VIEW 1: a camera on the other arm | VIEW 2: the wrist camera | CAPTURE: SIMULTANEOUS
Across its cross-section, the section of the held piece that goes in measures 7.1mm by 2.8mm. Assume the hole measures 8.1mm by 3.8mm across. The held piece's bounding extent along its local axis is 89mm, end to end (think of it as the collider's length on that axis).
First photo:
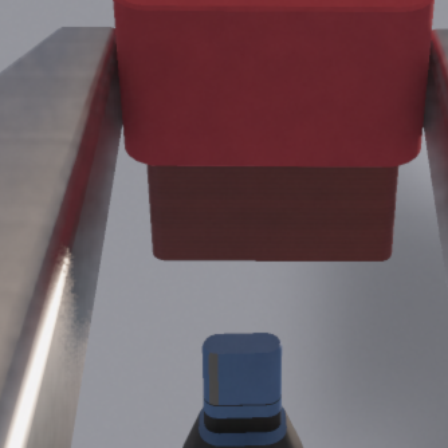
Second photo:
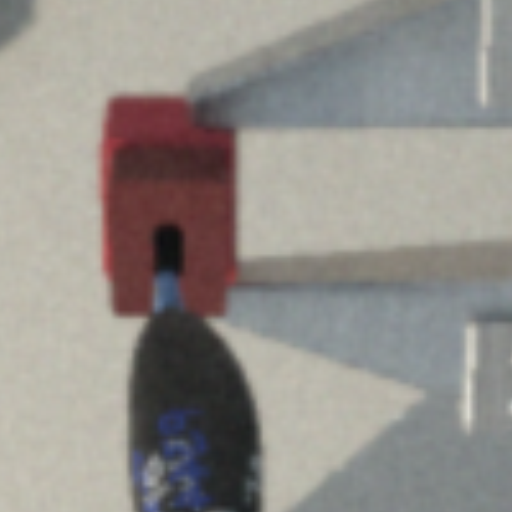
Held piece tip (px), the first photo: [242, 343]
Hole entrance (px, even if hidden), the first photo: [272, 200]
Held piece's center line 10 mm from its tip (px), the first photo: [242, 426]
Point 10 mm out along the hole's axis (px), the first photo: [272, 288]
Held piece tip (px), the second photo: [165, 299]
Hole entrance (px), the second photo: [168, 251]
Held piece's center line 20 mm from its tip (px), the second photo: [182, 391]
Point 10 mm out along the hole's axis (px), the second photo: [166, 291]
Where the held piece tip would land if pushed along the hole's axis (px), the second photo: [168, 232]
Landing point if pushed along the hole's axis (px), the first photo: [240, 200]
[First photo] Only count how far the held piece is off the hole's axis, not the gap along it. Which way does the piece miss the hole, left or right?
left
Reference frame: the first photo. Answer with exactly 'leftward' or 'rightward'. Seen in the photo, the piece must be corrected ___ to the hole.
rightward
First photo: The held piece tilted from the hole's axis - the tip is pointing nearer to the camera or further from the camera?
Further
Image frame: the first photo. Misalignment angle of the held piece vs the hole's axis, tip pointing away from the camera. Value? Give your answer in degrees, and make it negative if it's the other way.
6.1
